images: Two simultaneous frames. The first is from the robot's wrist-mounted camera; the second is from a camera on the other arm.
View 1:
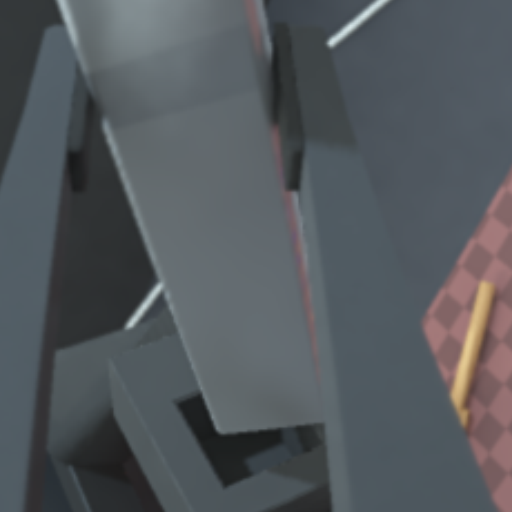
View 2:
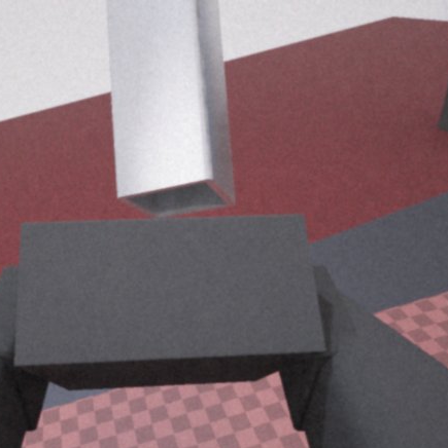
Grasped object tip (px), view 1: (269, 379)
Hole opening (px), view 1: (249, 422)
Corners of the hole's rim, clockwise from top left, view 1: (176, 401), (270, 362), (323, 442), (225, 486)
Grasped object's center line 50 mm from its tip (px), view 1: (224, 206)
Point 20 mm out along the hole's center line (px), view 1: (254, 363)
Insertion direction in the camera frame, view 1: [-0.01, 0.79, 0.62]
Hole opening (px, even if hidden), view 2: (180, 259)
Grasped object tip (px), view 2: (179, 201)
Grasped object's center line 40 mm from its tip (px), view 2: (166, 24)
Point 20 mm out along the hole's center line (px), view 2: (174, 170)
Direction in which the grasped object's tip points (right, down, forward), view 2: [0.07, 0.99, -0.09]
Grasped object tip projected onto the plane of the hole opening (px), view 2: (183, 264)
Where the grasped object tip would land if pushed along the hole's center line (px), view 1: (265, 420)
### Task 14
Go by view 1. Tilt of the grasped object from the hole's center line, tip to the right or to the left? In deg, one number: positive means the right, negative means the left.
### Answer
10.3
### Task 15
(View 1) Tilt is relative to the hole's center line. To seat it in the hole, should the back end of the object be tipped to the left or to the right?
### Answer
right
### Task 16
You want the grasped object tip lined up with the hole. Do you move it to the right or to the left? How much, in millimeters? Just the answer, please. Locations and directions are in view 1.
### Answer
Left, 3.0 mm
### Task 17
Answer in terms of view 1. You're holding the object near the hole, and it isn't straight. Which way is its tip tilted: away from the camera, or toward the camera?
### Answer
away
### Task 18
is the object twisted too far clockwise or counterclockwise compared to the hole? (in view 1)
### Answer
clockwise
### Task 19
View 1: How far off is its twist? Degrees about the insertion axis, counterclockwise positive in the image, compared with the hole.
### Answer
-25.5
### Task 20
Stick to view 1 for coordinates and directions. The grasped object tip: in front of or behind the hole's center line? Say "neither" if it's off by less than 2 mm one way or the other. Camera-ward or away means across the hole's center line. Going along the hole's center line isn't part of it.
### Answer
neither
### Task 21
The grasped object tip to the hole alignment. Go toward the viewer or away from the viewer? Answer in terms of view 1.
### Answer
Toward
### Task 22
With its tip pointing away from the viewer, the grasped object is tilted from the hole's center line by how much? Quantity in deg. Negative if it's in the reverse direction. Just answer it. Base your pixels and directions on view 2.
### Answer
11.5
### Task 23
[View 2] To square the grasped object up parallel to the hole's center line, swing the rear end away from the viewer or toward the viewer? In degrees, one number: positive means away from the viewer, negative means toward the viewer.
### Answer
11.5
